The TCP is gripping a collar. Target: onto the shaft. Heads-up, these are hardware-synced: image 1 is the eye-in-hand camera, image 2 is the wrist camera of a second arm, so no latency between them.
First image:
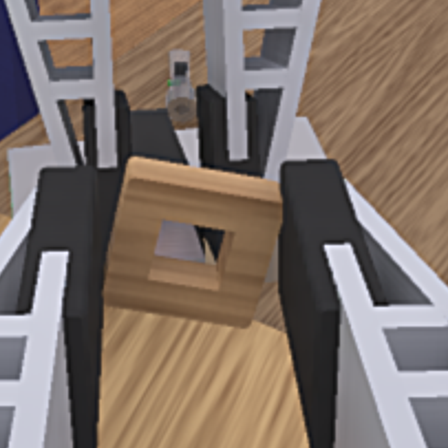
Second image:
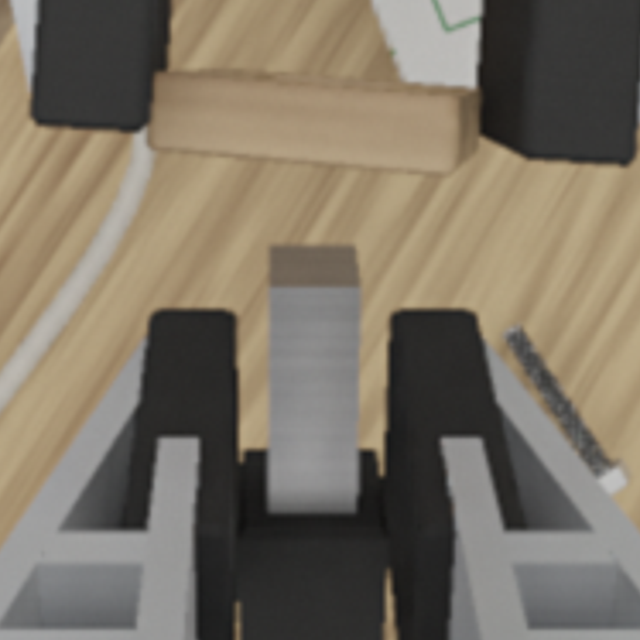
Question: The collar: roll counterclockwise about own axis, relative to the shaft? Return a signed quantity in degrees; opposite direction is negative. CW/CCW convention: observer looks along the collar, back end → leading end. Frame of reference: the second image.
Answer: -13.2
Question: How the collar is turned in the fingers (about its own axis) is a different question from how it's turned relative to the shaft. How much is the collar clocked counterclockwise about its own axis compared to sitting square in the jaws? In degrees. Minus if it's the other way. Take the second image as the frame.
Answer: -13.2
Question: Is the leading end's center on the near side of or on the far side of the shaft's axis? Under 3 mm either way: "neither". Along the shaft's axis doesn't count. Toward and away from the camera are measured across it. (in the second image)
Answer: Near side
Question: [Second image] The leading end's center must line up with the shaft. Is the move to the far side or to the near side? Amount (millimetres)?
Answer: Far side, 12.3 mm
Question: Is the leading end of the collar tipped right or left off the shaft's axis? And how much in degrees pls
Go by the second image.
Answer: Left, 3.3°
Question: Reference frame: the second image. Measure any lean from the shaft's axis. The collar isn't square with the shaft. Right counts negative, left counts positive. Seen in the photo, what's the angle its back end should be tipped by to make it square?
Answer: 3.3°
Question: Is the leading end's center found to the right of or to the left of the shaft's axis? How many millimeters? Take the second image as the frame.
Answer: Right, 0.5 mm
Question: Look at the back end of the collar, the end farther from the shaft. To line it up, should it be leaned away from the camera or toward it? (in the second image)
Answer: Toward it
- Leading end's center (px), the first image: [189, 231]
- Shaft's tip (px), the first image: [181, 283]
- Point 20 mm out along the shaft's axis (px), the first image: [199, 351]
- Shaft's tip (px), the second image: [313, 265]
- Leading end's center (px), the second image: [322, 152]
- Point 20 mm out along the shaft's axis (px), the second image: [316, 12]
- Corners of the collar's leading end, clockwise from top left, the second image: [140, 150], [218, 131], [478, 154], [453, 178]
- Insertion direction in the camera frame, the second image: [0.00, 0.95, 0.32]
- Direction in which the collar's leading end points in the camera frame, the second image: [-0.07, 1.00, 0.01]
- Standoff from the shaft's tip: 14.6 mm
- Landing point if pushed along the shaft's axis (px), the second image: [319, 352]
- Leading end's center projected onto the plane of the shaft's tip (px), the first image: [177, 195]
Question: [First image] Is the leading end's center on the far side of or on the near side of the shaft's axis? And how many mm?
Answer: Near side, 12.0 mm
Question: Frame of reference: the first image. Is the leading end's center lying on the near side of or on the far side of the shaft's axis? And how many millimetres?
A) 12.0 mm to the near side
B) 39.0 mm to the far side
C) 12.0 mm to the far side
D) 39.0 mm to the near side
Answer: A
